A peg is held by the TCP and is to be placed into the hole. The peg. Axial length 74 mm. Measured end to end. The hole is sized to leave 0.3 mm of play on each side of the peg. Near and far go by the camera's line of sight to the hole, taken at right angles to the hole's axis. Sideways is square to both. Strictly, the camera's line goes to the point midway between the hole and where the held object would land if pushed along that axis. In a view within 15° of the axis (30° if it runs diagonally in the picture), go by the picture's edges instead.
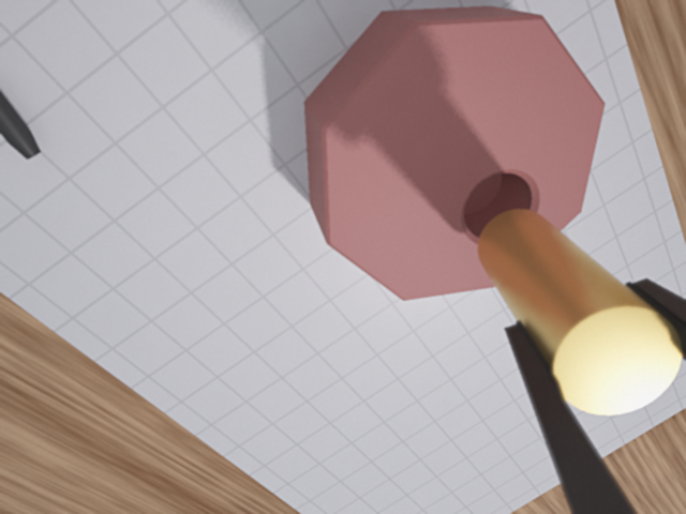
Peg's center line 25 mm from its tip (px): (540, 274)
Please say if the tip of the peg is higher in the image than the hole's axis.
No
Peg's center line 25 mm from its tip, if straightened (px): (557, 284)
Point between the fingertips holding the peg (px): (576, 316)
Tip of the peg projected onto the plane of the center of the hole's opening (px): (492, 223)
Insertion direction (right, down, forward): [-0.22, -0.48, 0.85]
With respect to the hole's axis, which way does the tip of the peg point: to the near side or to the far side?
Far side
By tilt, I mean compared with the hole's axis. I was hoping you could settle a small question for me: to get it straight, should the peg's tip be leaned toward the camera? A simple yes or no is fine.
Yes
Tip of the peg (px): (516, 246)
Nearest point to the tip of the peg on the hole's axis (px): (525, 230)
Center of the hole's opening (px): (500, 209)
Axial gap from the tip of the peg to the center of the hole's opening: 17.6 mm
